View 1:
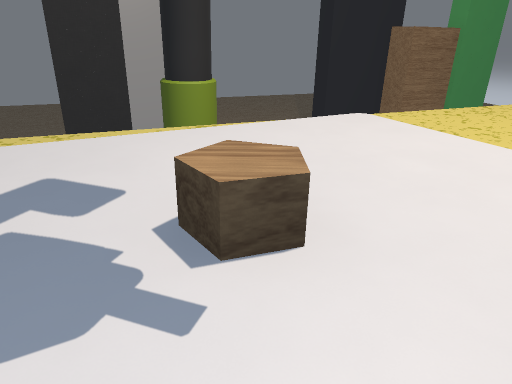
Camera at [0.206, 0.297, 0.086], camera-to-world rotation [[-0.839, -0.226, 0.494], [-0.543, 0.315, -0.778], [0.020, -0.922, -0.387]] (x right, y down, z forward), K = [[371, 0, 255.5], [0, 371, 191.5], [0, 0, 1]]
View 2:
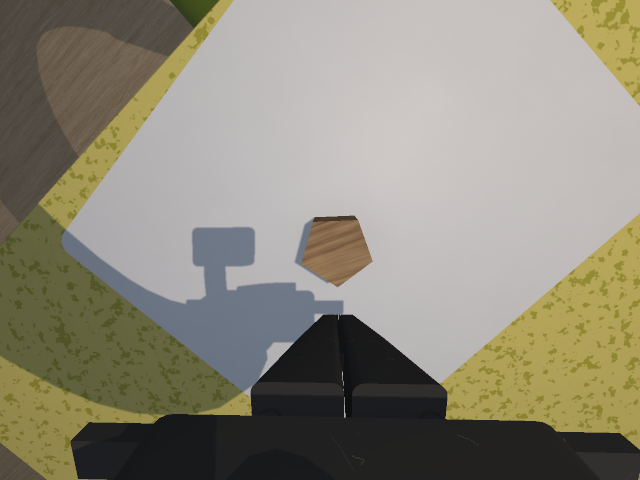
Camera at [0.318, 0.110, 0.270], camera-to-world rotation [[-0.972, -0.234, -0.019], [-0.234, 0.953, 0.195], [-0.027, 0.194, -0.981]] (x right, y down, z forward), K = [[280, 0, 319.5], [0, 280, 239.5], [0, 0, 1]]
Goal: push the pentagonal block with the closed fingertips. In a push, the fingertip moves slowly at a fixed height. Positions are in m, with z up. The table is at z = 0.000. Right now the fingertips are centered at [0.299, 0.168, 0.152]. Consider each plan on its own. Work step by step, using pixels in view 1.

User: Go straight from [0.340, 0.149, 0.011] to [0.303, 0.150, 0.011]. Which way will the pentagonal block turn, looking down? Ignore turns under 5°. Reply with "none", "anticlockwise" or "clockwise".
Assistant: Center of mass: [245, 193]
Path: [196, 178] to [250, 193]
Looking along the push, its line passes 0.013 m left of the center of mass.
Pushing on the left turns it clockwise.
Answer: clockwise

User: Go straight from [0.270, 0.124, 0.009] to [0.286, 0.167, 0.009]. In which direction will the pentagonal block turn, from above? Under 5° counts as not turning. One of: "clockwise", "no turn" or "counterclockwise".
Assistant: Center of mass: [245, 193]
Path: [328, 196] to [260, 218]
Looking along the push, its line passes 0.012 m left of the center of mass.
Pushing on the left turns it clockwise.
Answer: clockwise

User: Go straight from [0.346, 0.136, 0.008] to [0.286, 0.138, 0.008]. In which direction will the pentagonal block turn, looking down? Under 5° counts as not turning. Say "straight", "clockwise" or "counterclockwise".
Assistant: Center of mass: [245, 193]
Path: [203, 174] to [290, 199]
Looking along the push, its line passes 0.026 m left of the center of mass.
Pushing on the left turns it clockwise.
Answer: clockwise

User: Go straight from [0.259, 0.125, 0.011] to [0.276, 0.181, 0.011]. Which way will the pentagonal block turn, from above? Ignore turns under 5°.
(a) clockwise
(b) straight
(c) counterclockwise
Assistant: Center of mass: [245, 193]
Path: [348, 198] to [262, 233]
Looking along the push, its line passes 0.025 m left of the center of mass.
Pushing on the left turns it clockwise.
Answer: a
